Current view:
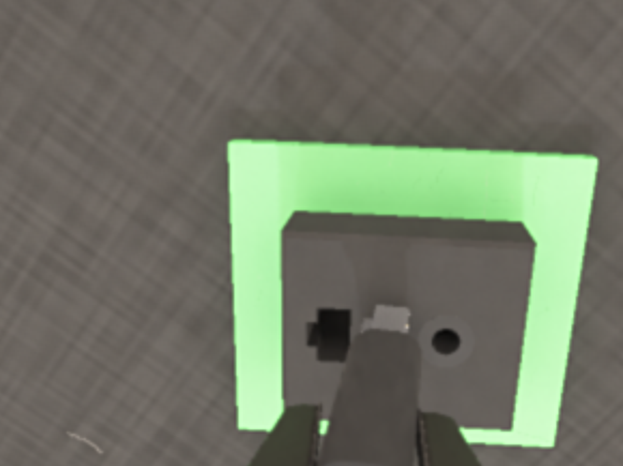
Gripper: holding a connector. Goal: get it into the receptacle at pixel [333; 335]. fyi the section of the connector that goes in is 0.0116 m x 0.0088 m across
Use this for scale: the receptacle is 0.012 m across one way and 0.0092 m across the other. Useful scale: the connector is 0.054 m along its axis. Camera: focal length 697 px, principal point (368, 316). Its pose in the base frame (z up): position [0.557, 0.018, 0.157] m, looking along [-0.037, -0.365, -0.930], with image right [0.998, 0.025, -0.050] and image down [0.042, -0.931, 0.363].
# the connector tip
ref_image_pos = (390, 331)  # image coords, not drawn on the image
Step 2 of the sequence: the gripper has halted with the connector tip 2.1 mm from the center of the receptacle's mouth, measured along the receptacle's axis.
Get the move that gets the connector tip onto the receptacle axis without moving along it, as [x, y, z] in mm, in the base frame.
[-11.8, -2.3, 0.0]

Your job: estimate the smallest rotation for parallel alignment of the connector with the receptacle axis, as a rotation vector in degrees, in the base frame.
[-4, 3, 0]

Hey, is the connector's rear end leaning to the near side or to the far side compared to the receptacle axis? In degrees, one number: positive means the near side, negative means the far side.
-4

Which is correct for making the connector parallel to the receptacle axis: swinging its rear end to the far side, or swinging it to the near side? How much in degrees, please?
4° to the near side

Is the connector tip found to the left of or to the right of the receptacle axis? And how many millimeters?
11 mm right

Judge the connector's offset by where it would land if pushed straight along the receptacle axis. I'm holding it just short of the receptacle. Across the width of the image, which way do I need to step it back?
To the left.

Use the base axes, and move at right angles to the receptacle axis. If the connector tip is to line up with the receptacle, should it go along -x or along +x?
-x

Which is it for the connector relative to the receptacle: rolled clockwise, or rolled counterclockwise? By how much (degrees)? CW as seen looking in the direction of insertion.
2° clockwise

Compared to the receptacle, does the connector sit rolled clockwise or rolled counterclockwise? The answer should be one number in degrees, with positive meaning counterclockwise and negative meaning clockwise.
-2

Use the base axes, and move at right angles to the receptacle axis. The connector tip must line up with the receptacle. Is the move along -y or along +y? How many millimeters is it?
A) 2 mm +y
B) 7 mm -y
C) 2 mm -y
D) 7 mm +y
C

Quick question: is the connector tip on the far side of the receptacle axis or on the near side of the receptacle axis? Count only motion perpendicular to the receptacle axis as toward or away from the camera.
near side

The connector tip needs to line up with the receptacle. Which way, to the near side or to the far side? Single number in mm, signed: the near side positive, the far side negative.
-4

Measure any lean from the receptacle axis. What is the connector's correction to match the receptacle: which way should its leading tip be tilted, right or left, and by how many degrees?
Left, 3 degrees

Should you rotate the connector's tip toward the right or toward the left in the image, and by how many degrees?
Toward the left, 3°

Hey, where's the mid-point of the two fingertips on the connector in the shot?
(368, 417)

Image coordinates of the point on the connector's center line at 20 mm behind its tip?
(381, 381)

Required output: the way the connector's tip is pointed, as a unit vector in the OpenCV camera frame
[0.11, -0.42, 0.90]

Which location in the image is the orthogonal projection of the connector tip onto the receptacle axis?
(332, 339)

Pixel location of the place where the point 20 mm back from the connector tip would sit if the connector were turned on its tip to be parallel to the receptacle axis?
(388, 375)

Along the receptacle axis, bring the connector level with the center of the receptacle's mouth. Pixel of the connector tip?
(390, 327)
